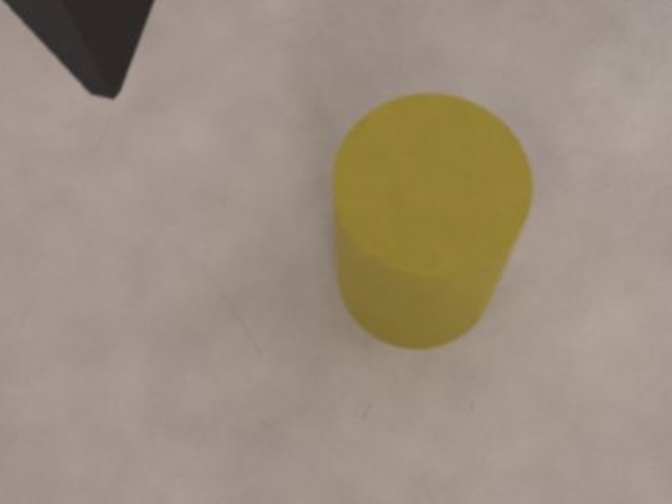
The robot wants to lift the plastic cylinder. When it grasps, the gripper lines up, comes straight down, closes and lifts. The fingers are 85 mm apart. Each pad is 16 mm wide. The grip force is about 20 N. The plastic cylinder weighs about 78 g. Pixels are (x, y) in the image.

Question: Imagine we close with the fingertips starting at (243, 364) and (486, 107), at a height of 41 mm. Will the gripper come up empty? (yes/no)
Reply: no
